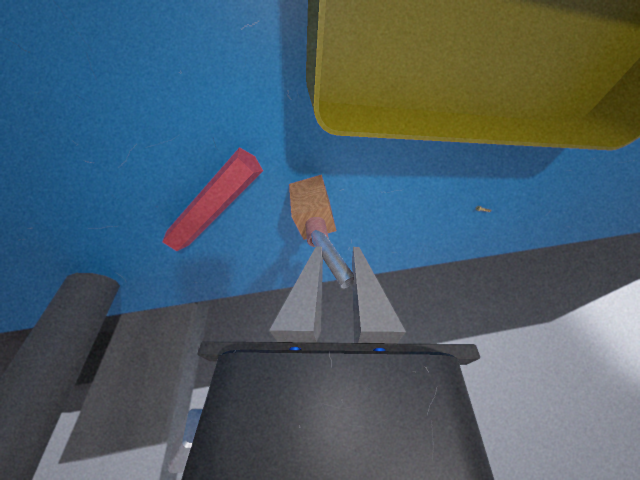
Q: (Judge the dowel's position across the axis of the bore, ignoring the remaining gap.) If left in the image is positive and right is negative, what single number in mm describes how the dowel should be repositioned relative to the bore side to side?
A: -1.2 mm
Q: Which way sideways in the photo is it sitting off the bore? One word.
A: left
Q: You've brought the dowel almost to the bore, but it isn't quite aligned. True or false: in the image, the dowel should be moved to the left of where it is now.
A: False
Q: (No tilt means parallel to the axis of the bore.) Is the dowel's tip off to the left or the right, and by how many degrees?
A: The left, 20°
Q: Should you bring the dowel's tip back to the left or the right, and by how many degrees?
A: The right, 20°
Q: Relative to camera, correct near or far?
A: Far
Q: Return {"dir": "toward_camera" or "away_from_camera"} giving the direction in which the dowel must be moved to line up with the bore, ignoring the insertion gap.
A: {"dir": "away_from_camera"}
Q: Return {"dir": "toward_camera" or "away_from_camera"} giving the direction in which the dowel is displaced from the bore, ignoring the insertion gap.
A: {"dir": "toward_camera"}
